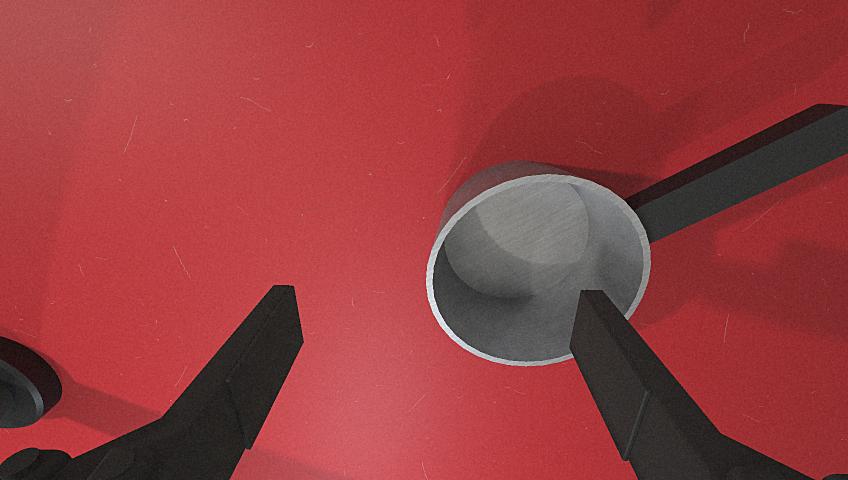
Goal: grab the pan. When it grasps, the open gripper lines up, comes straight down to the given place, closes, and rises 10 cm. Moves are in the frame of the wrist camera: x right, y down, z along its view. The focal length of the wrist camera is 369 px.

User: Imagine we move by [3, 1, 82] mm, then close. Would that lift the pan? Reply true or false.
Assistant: false
